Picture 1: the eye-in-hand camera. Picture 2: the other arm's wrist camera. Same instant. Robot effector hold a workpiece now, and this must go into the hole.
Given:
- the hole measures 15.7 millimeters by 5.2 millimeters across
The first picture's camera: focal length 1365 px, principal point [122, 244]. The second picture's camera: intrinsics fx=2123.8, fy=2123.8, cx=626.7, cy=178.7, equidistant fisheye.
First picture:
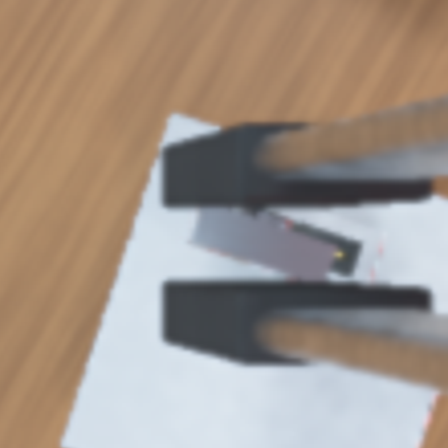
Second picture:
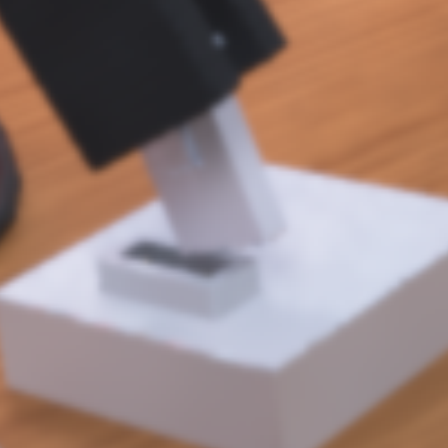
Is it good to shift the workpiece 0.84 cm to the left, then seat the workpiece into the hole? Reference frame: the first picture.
Not yet. That move goes the wrong way. Tilt the workpiece's rear end 17 deg to the left and 2 deg toward the top of the picture, pivoting on its tip. Shift the workpiece 0.84 cm to the right. Then slide it straight in.
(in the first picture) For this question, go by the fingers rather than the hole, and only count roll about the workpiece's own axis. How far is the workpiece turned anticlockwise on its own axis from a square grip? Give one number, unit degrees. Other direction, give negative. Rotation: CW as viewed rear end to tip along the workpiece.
-19
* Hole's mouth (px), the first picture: [302, 242]
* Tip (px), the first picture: [237, 243]
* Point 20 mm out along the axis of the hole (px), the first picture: [279, 235]
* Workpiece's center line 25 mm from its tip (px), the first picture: [263, 243]
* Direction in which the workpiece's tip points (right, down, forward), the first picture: [-0.04, 0.00, 1.00]
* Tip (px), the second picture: [235, 243]
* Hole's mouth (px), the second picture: [175, 258]
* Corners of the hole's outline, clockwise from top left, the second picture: [116, 255], [142, 239], [235, 261], [209, 277]
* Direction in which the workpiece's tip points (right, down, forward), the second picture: [0.32, 0.90, 0.28]
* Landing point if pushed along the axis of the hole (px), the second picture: [237, 260]
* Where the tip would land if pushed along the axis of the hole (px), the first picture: [240, 244]
